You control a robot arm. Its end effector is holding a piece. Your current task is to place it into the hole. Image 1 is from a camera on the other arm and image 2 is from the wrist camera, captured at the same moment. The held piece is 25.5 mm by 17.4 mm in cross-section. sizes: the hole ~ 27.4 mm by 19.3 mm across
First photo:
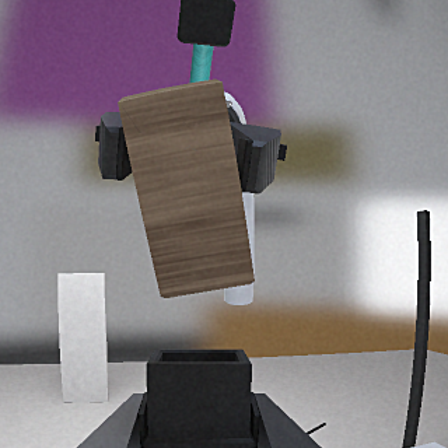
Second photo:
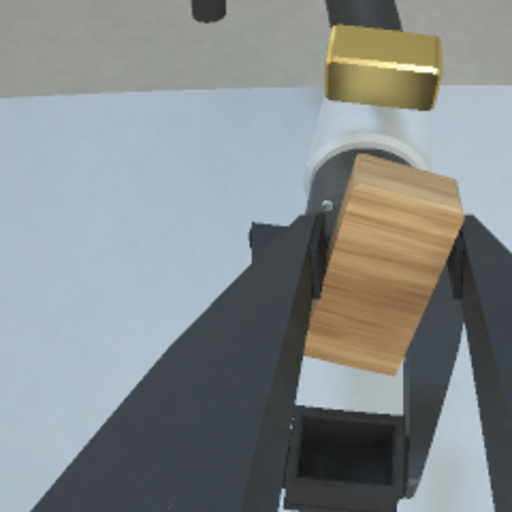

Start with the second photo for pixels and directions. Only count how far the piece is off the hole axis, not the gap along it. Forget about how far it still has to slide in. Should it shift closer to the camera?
Yes
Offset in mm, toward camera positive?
-21 mm
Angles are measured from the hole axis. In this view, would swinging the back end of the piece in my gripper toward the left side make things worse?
No
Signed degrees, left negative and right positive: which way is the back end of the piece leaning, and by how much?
+10°
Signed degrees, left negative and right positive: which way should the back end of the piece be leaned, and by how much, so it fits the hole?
-10°
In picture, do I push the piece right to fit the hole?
Yes
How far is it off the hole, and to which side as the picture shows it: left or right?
3 mm to the left
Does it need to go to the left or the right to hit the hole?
right
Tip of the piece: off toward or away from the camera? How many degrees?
Toward, 19°
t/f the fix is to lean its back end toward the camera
true
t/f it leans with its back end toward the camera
false
